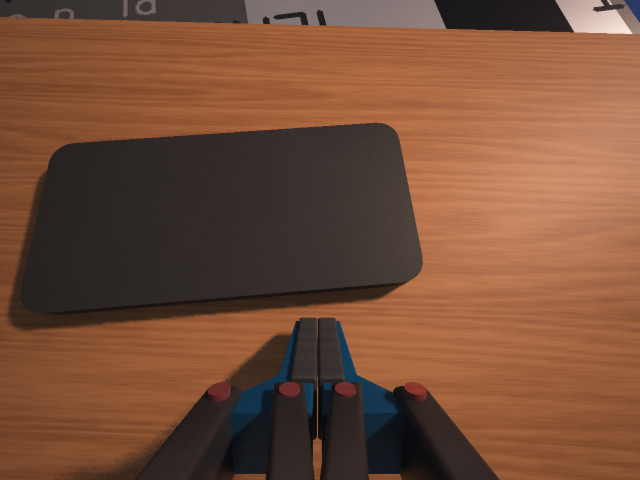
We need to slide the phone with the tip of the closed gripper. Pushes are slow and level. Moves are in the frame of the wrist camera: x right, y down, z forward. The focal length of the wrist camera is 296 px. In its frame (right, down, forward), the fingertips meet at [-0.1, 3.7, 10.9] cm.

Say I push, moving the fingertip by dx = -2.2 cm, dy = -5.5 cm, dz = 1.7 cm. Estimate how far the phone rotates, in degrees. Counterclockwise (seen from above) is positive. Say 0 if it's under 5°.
21

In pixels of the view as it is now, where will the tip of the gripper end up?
[267, 196]

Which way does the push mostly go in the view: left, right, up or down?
up
